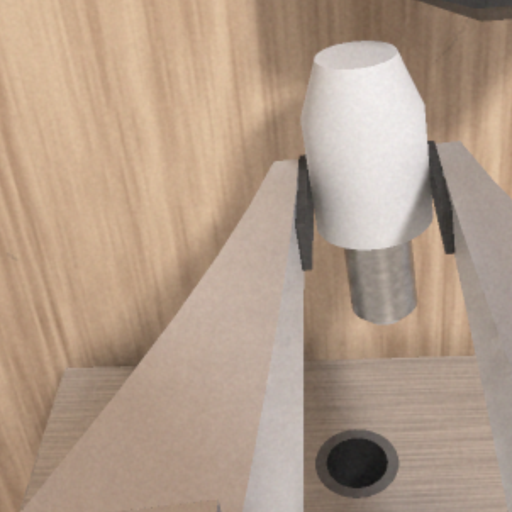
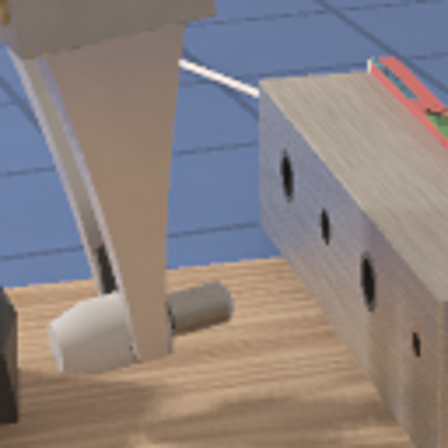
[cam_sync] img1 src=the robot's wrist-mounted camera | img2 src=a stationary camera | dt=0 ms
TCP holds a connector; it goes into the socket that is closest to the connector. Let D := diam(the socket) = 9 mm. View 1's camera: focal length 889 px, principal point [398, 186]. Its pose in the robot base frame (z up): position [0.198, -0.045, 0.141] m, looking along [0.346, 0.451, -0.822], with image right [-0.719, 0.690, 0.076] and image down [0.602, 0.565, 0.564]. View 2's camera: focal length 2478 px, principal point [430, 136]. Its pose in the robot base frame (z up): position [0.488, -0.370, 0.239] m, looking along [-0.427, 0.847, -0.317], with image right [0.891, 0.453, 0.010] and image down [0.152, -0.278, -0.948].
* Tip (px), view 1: [385, 310]
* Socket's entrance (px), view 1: [357, 462]
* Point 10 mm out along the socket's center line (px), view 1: [357, 416]
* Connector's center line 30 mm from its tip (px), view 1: [361, 99]
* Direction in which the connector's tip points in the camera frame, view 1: [0.09, 0.88, 0.46]
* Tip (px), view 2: [228, 300]
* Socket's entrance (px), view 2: [368, 281]
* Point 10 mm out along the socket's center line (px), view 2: [319, 286]
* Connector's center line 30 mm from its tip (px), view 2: [82, 340]
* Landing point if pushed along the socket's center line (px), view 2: [363, 285]
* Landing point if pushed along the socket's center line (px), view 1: [381, 449]

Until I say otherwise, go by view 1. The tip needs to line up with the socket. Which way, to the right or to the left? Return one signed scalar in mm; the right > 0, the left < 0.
-3.5

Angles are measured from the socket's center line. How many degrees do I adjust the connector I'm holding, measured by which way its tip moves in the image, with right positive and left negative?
-6.9°

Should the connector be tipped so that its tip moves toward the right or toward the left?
Its tip should move toward the left.

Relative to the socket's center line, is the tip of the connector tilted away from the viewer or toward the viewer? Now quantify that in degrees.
Toward, 6.8°

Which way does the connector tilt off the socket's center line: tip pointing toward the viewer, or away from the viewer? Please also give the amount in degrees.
Toward, 6.8°

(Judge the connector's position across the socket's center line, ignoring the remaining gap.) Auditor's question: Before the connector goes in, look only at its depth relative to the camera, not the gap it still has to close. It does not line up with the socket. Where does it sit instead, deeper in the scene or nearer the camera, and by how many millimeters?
Deeper in the scene, 2.5 mm

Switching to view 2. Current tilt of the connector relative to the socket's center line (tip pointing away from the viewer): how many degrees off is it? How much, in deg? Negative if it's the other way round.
3.2

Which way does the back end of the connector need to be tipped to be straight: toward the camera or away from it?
The back end needs to be tipped away from the camera.
